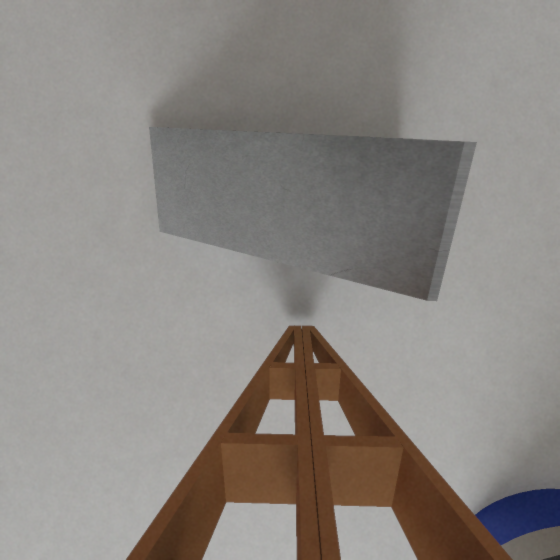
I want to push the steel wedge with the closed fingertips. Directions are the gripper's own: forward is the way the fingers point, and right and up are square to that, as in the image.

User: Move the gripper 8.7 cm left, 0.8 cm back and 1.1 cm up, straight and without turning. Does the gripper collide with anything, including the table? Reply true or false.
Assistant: false
